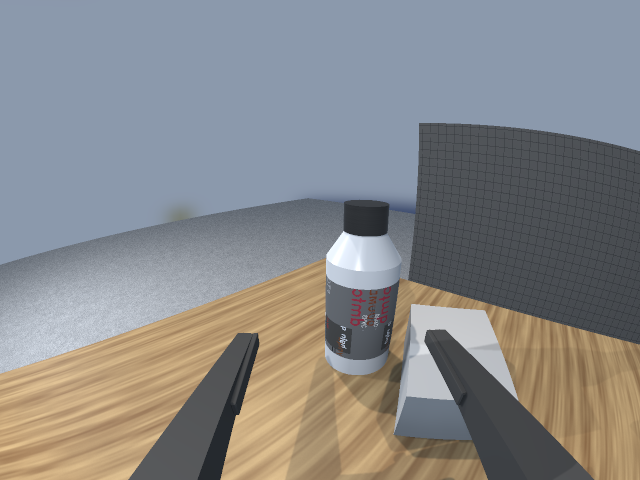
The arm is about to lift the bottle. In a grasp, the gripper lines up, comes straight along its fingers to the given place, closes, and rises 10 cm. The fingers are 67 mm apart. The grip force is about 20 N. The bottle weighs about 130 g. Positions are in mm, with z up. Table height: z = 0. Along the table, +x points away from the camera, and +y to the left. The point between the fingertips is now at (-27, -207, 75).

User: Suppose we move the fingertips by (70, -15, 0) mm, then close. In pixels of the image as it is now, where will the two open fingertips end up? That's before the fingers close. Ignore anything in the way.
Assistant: (305, 270) and (409, 269)

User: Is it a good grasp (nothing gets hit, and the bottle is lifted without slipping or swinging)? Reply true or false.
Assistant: true

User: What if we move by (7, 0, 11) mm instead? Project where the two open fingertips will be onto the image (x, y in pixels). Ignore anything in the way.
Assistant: (258, 306) and (423, 304)

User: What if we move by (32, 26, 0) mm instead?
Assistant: (223, 297) and (355, 300)

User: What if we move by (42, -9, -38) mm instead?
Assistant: (294, 347) and (405, 344)

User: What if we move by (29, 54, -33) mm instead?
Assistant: (186, 345) and (299, 354)

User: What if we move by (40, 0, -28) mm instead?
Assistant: (277, 334) and (394, 333)

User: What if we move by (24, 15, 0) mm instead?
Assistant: (239, 306) and (380, 307)

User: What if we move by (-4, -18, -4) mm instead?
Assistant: (304, 354) and (463, 343)

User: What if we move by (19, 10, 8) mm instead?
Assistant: (244, 297) and (394, 297)
